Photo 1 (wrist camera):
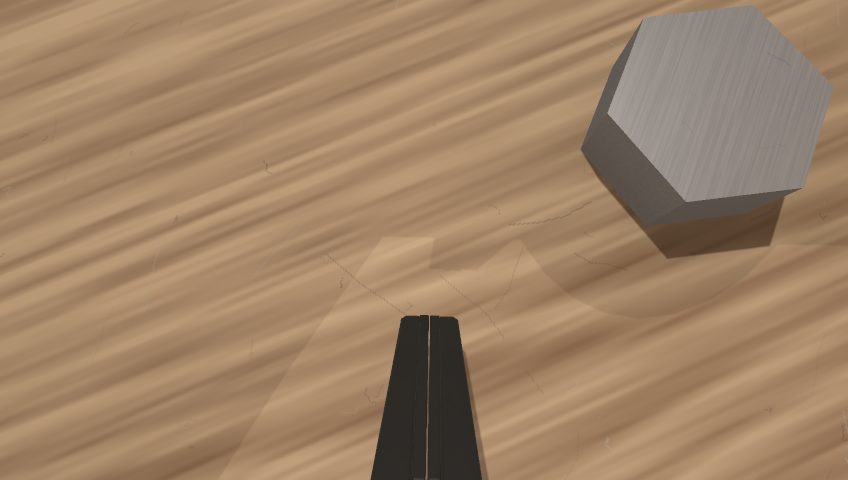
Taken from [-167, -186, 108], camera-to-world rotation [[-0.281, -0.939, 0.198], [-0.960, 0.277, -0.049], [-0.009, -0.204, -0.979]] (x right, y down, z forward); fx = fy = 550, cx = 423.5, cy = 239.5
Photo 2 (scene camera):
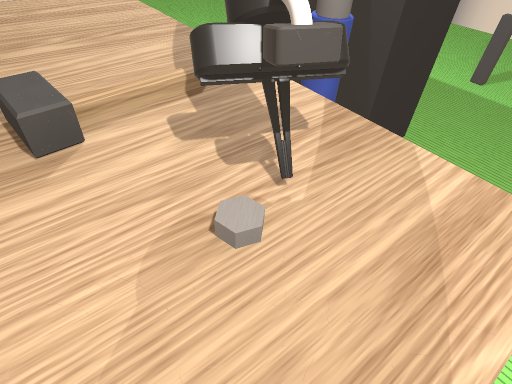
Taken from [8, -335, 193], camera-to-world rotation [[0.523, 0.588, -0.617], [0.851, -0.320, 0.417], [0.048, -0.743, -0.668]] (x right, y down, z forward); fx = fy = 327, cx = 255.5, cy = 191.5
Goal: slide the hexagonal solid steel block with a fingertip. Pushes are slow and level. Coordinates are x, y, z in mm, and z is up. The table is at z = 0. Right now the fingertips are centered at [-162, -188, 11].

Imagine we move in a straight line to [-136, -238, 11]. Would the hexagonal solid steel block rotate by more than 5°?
Yes
